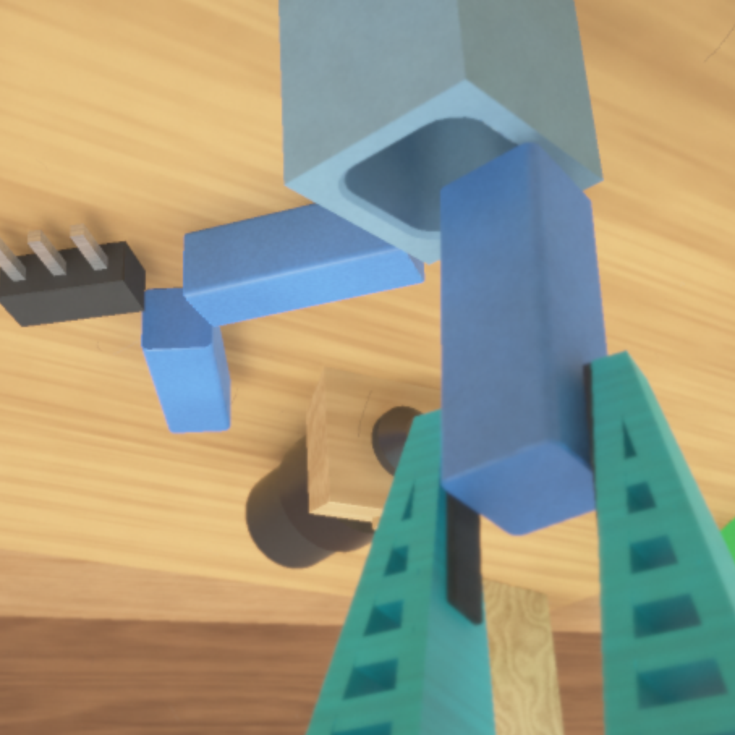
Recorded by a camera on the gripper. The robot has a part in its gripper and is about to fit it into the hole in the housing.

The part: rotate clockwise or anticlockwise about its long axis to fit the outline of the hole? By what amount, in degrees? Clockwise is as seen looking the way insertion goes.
Anticlockwise, 2 degrees

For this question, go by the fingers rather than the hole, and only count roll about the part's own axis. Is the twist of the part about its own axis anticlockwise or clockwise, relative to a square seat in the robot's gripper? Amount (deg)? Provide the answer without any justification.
Anticlockwise, 8 degrees

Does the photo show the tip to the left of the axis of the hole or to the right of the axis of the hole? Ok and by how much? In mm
Right, 8.4 mm

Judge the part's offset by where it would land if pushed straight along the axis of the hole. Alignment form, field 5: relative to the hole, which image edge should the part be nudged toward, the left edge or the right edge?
Left edge

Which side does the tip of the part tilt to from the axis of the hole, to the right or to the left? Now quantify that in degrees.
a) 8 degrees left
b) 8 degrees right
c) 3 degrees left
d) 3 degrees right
d

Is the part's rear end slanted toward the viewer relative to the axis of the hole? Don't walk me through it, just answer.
Yes

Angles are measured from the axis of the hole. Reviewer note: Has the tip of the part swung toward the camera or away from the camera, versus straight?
The tip has swung 12° away from the camera.

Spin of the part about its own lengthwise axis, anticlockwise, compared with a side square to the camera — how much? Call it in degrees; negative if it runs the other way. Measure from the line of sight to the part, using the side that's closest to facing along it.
32

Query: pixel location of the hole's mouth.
x=445, y=182

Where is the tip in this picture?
x=515, y=197

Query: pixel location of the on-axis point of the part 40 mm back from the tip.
x=531, y=476

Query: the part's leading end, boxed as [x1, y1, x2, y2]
[434, 136, 596, 252]

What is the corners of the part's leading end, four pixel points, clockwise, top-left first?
x=434, y=189, x=532, y=136, x=596, y=204, x=501, y=252

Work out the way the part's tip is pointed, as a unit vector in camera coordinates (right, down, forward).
[0.03, -0.79, 0.61]

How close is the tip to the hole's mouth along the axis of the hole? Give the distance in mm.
2.8 mm

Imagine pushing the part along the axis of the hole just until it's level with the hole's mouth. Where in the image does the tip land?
x=513, y=178
